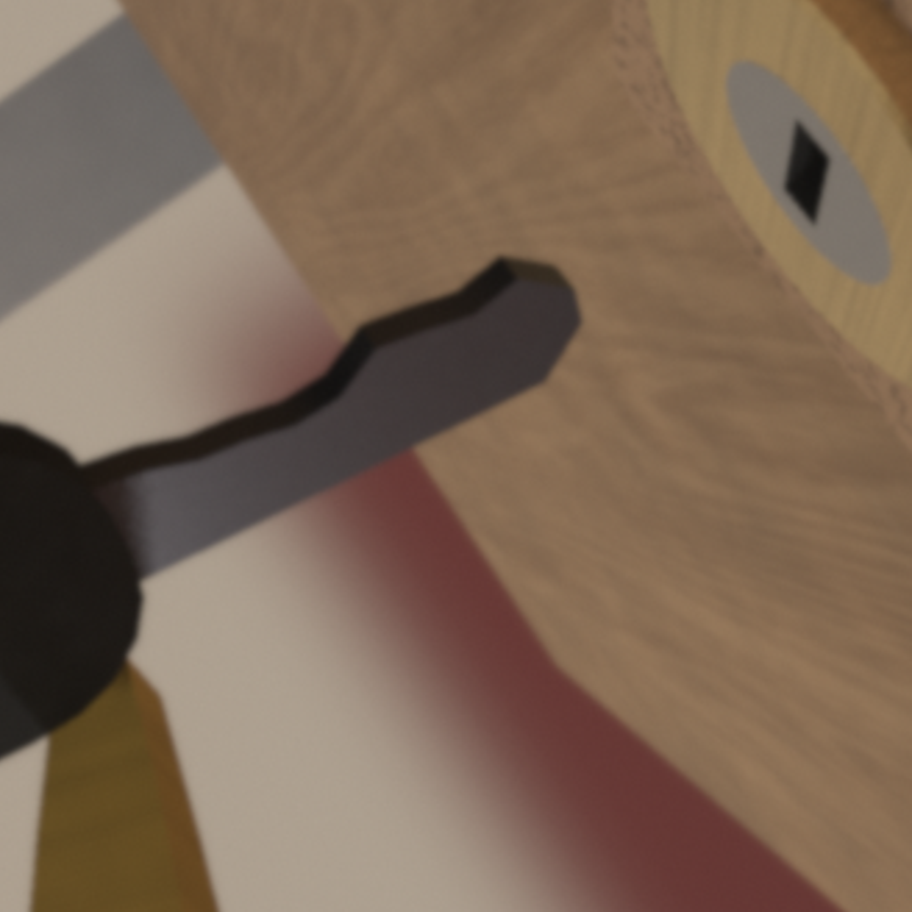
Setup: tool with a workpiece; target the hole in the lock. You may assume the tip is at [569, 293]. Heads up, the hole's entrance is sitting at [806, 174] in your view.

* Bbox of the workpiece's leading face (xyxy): [555, 265, 582, 322]
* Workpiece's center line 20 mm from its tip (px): [257, 449]
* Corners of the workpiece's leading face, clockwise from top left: [555, 265], [575, 289], [582, 322], [563, 298]
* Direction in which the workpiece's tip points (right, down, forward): [0.89, -0.44, -0.08]
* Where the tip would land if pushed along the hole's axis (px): [786, 147]
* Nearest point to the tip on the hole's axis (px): [588, 320]
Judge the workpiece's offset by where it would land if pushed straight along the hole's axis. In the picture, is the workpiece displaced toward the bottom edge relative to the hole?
No
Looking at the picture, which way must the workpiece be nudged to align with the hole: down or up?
Down
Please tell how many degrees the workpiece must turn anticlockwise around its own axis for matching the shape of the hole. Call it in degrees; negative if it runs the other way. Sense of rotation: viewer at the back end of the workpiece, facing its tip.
-25
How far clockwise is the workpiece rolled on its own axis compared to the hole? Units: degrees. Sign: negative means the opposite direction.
-25
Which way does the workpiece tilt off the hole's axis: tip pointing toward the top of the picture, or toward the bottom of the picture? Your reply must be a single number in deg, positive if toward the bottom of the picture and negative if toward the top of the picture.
8
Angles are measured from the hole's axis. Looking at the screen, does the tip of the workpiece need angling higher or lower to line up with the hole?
Higher
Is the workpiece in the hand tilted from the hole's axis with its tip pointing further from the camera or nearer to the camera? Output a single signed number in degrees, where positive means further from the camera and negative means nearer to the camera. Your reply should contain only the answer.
3
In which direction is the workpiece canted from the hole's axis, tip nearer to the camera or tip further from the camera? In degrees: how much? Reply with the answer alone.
Further, 3°
